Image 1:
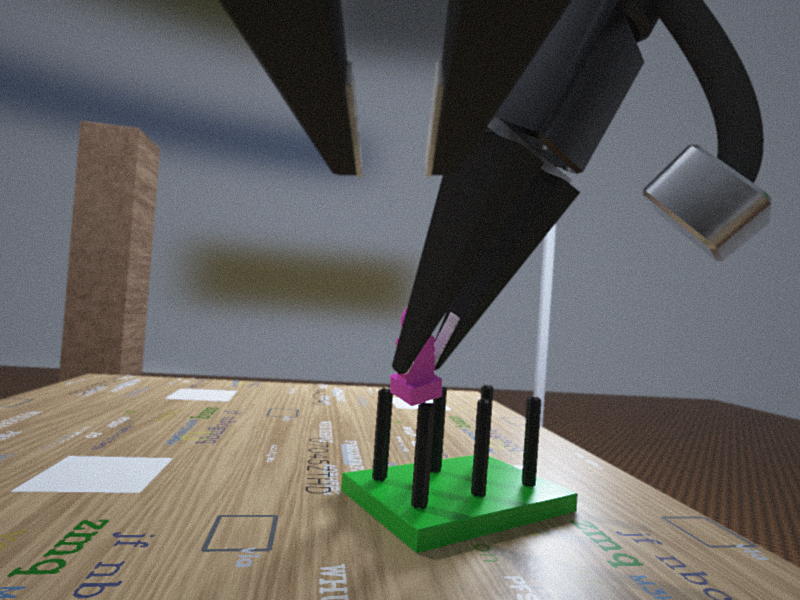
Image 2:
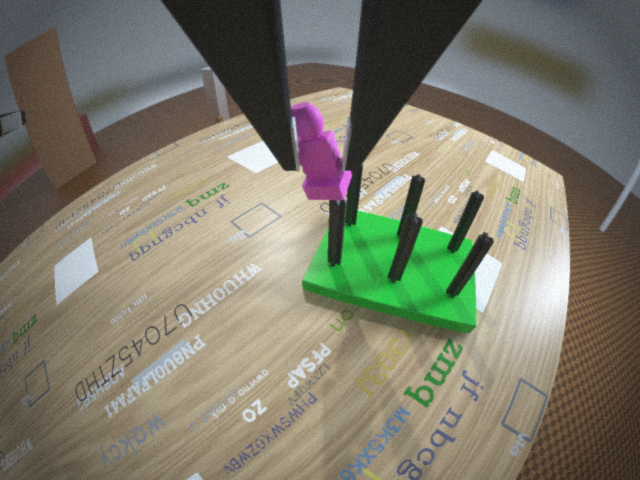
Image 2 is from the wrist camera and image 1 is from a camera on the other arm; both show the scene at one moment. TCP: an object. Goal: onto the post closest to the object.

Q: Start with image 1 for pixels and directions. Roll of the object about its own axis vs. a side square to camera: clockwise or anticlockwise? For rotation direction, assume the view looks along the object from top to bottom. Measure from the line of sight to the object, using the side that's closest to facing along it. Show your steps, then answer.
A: Across its bottom, its midline runs from [400, 399] to [431, 389]
Square to the camera, that would run from [396, 394] to [435, 394]
So it's rolled about 35° anticlockwise
Final answer: anticlockwise
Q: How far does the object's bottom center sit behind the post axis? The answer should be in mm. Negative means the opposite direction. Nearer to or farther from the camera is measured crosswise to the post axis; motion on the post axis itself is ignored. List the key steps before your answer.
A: Image 1: bottom at [416, 394], post at [426, 402]
Image 2: bottom at [330, 186], post at [338, 197]
Let g be the gap along the axis, d the offset away from image 1's camera, and s the offset to the right in image 1
s ≈ -6.3 mm
In image 1 it looks 4.1 mm out along the axis: 0.98 g + 0.19 d = 4.1
In image 2 it looks -5.0 mm across the axis (right is positive): 0.78 d + 0.63 s = -5.0
Solving: g = 4.4 mm, d = -1.3 mm
Final answer: -1.3
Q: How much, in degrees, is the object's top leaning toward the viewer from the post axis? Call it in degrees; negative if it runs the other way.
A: +17
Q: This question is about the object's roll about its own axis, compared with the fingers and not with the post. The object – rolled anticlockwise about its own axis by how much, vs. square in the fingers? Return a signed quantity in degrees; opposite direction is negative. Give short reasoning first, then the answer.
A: Across its bottom, its midline runs from [400, 399] to [431, 389]
Square in the fingers, that would run from [404, 401] to [427, 387]
So it's rolled about 18° clockwise
Final answer: -18
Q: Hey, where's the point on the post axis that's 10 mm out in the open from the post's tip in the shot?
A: [428, 384]
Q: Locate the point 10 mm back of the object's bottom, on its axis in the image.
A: [415, 377]
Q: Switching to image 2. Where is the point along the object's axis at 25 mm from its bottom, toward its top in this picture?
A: [317, 151]
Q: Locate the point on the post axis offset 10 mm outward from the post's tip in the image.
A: [339, 183]
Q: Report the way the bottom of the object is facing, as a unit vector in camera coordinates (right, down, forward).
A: [0.28, 0.58, 0.76]
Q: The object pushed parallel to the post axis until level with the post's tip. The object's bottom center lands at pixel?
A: [329, 193]
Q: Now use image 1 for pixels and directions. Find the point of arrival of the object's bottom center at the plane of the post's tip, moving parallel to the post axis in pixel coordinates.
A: [415, 402]
